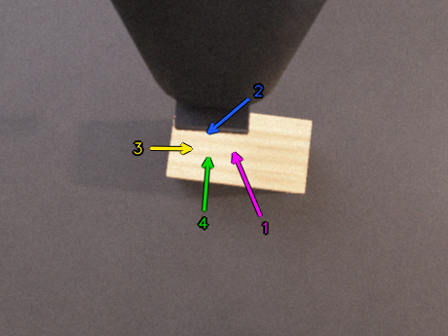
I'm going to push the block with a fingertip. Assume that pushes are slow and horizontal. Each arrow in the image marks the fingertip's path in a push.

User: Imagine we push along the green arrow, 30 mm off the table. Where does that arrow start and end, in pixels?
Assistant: From (204, 210) to (208, 158)

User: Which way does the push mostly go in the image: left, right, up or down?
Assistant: up

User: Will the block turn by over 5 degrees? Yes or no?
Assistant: Yes
